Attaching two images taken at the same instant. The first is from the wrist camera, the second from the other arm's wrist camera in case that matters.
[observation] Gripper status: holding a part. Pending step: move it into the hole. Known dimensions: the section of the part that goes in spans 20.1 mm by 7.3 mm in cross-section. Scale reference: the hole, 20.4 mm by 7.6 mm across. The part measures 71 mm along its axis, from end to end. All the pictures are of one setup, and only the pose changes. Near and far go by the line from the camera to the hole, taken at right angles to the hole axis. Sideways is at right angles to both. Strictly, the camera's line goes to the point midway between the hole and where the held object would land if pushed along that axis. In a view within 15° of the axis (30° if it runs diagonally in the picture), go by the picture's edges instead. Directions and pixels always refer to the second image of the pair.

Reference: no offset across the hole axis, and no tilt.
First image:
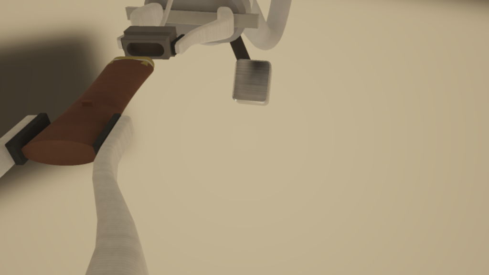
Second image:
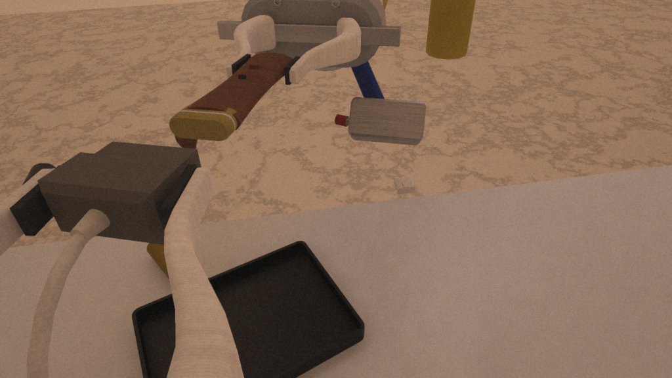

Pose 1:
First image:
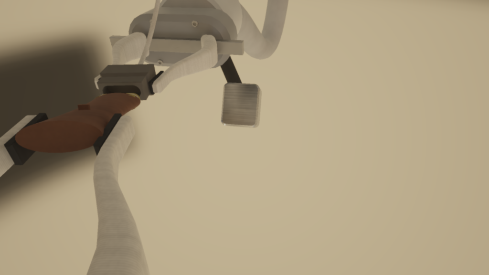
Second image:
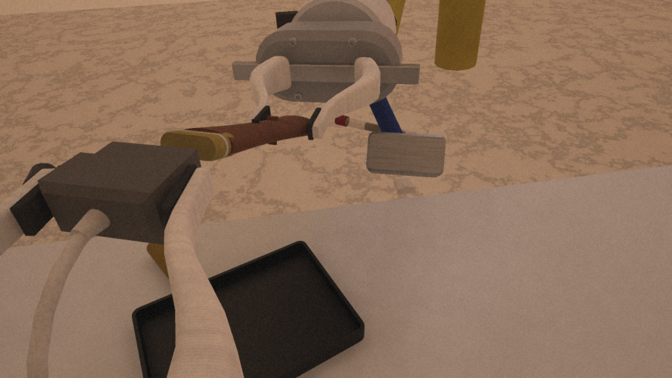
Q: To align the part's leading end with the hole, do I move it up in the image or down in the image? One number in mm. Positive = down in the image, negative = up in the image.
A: -1.5

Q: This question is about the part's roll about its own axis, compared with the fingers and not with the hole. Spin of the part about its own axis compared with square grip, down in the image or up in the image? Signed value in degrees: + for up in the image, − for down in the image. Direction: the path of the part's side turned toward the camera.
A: -1

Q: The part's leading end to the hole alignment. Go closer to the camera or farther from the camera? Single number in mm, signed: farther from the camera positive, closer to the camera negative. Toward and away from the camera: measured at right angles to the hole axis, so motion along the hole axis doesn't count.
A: +1.9

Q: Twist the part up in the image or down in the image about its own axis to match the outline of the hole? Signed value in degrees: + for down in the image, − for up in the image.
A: +2
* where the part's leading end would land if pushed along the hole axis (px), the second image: (168, 163)
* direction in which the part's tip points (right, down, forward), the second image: [-0.33, 0.23, -0.91]
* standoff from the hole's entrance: 9.8 mm

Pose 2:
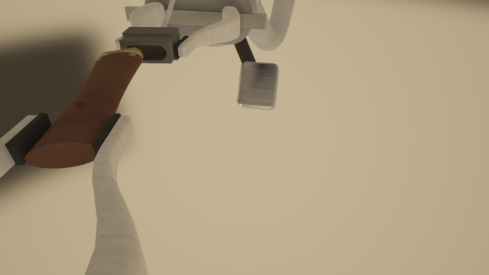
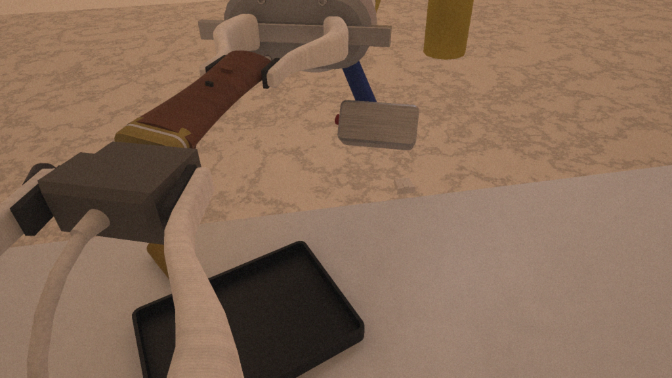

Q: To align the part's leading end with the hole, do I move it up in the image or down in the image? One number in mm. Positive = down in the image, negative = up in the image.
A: +5.3

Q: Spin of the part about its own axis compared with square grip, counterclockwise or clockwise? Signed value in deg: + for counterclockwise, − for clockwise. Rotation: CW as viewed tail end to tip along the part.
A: +8

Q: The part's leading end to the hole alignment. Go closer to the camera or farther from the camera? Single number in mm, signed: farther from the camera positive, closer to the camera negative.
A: -7.7

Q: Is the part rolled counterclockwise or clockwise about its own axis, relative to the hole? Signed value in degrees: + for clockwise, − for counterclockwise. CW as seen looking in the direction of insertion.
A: -8
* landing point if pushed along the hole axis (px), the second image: (129, 161)
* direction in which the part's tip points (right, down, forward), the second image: [-0.26, 0.59, -0.76]
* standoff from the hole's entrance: 7.0 mm

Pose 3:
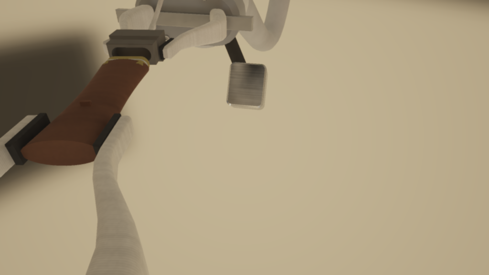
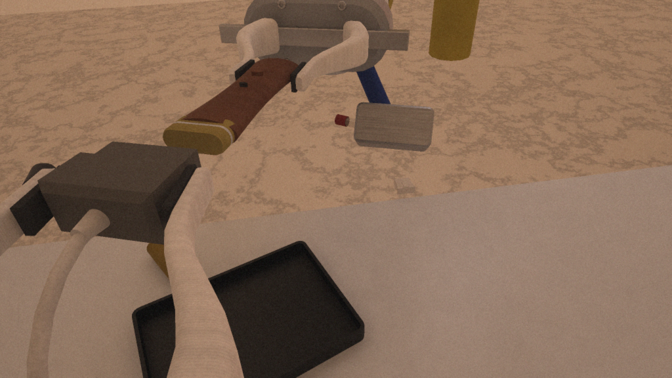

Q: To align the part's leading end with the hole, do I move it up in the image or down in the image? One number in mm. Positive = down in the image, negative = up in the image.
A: -1.7

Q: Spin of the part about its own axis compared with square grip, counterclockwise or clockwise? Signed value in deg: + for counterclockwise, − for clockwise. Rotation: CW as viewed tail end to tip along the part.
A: 0

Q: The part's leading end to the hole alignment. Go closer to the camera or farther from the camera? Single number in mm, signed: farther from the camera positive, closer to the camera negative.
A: +2.0

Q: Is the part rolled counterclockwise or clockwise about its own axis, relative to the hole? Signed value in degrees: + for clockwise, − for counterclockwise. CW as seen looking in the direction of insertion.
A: 0
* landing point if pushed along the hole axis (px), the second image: (169, 164)
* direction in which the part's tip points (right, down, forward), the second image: [-0.22, 0.55, -0.81]
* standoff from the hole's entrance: 12.6 mm

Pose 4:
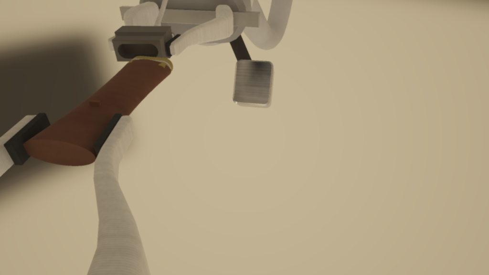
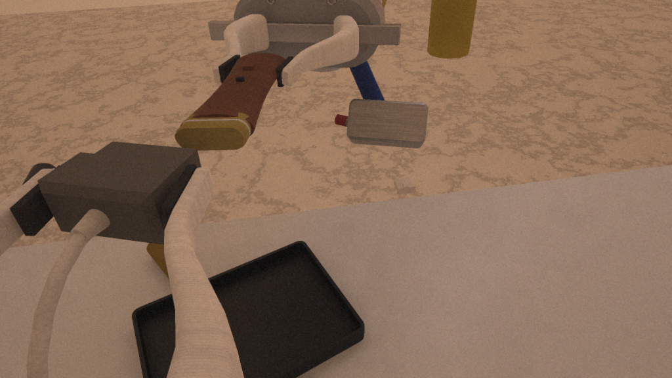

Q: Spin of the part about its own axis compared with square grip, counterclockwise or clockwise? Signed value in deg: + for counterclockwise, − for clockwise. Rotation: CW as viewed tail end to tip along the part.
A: -1

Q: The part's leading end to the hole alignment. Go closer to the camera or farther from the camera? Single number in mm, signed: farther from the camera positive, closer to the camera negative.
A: +9.3

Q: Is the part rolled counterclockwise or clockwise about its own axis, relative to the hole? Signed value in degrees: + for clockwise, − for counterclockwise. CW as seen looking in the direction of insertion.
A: +2
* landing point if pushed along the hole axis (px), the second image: (192, 156)
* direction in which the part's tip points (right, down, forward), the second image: [-0.04, 0.56, -0.83]
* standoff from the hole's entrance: 10.0 mm
